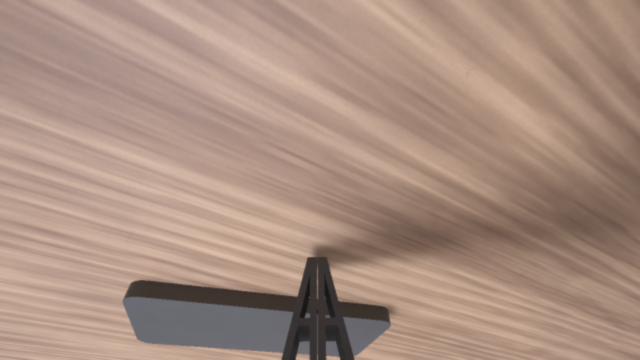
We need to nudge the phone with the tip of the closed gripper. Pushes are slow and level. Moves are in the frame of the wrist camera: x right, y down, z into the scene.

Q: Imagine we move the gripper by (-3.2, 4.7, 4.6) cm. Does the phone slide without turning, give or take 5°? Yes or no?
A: Yes

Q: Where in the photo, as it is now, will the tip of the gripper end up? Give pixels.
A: (263, 324)
